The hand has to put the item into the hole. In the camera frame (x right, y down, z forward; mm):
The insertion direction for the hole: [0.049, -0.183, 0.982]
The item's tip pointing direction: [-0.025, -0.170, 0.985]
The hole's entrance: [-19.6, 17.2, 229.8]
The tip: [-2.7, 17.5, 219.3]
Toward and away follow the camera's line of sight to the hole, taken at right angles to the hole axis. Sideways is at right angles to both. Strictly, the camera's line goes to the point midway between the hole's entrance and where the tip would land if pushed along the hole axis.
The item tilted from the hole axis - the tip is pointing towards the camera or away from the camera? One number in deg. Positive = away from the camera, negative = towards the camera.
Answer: 2
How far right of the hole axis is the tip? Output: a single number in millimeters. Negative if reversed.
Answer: 16
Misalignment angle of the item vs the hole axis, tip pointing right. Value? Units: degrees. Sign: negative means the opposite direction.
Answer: -4
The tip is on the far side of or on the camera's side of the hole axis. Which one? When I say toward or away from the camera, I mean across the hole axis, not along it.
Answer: camera's side
